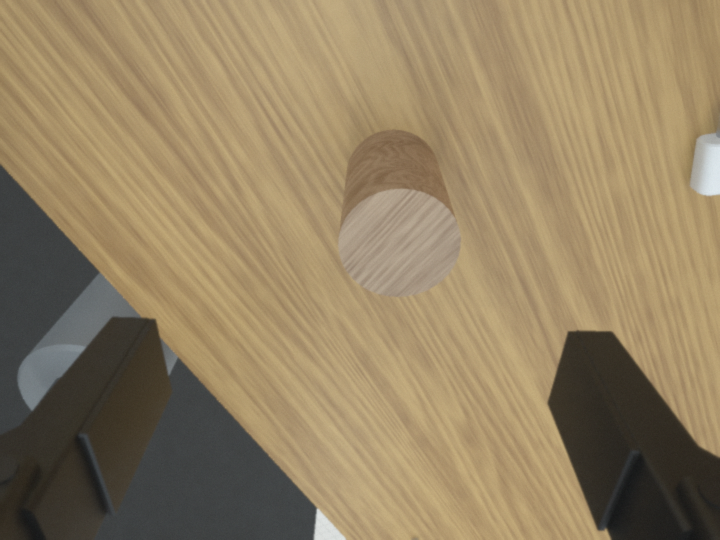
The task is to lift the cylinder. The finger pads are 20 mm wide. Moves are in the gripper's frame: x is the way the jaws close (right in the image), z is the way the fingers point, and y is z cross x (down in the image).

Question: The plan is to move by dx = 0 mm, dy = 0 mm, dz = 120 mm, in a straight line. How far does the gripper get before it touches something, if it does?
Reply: All the way

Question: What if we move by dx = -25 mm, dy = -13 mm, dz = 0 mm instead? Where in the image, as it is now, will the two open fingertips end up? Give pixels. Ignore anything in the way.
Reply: [28, 302] and [444, 314]
